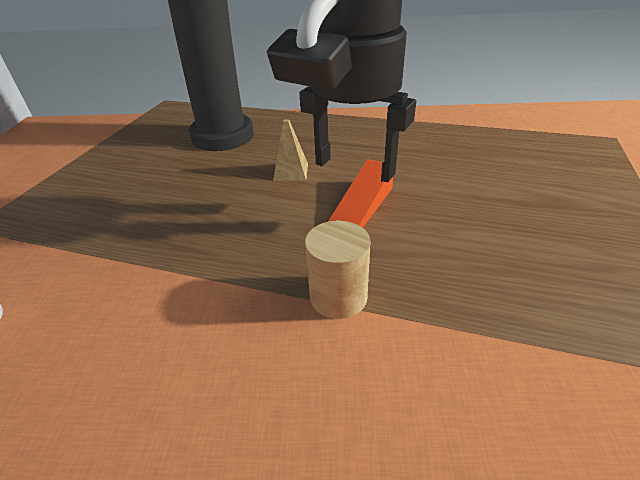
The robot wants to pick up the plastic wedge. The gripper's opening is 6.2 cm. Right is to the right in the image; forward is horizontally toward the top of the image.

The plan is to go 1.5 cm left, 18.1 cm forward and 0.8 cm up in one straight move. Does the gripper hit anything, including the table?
No
